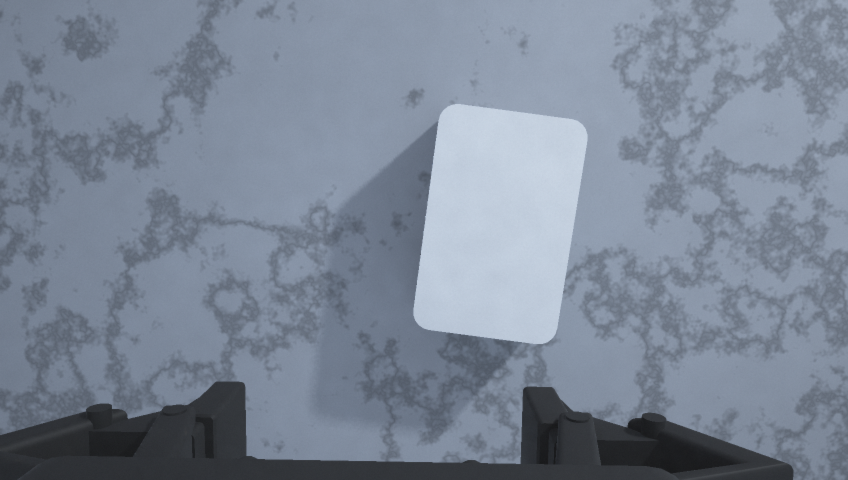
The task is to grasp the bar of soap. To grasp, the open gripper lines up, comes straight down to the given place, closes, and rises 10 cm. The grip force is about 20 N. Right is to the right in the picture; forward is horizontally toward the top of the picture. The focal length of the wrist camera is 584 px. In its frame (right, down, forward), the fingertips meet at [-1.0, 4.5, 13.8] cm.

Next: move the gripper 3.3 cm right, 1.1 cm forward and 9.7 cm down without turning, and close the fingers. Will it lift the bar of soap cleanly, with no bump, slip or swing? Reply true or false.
true

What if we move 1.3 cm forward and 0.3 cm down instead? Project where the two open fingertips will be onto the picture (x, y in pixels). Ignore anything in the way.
[248, 371] and [520, 376]

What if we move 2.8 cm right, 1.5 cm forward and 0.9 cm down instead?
[367, 353] and [629, 357]

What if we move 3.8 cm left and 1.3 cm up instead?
[50, 452] and [353, 457]

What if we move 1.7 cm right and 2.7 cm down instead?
[336, 386] and [566, 390]
